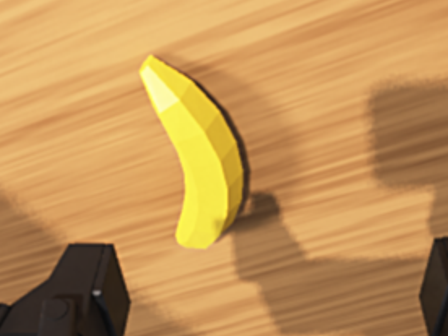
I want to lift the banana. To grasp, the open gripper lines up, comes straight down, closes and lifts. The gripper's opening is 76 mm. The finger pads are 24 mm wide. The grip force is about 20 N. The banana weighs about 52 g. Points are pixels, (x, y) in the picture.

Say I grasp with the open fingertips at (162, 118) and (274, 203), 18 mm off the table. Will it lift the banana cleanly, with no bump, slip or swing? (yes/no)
no
